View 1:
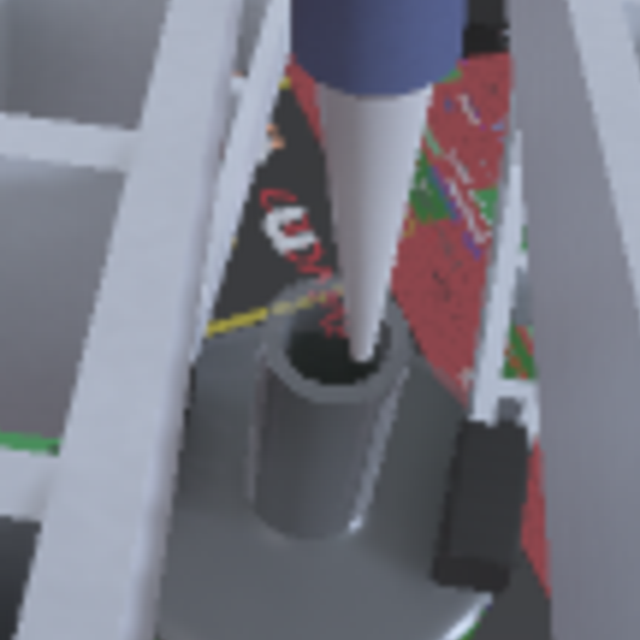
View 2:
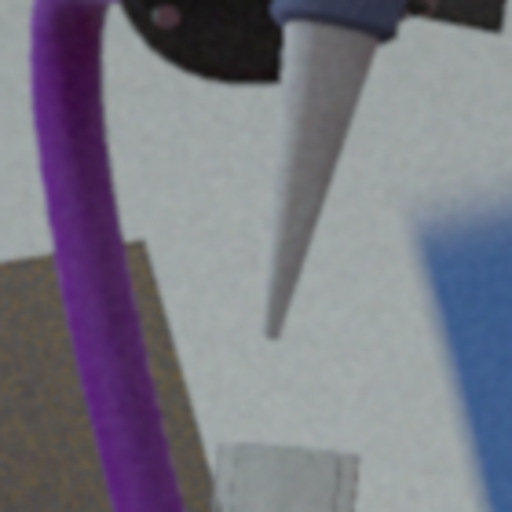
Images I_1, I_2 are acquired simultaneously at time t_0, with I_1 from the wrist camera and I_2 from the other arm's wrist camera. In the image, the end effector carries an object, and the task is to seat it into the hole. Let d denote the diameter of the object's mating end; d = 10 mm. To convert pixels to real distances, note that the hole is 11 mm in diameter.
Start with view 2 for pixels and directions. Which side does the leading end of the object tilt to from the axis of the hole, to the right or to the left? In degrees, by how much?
7 degrees left

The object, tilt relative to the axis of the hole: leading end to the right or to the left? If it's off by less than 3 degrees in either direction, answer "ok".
Left

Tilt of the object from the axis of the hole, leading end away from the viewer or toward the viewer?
Away

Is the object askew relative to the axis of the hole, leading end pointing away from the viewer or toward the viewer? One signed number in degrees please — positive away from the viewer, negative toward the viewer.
13

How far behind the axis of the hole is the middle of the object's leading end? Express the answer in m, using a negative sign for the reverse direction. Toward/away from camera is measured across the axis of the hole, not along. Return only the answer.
0.0077

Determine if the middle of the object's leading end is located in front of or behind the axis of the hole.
Behind

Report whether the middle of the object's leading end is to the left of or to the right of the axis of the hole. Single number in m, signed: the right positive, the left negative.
-0.0030
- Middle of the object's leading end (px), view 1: (361, 353)
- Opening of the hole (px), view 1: (336, 339)
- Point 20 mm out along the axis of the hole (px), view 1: (356, 233)
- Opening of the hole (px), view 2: (288, 448)
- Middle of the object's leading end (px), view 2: (270, 338)
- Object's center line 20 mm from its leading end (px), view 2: (305, 163)
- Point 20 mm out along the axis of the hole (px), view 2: (304, 259)
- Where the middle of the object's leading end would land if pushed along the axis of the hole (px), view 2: (261, 443)
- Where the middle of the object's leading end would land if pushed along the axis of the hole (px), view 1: (349, 410)

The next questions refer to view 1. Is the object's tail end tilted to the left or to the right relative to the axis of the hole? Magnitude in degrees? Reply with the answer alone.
6 degrees left

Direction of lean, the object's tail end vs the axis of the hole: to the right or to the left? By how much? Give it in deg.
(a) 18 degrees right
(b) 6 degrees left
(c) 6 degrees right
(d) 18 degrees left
b
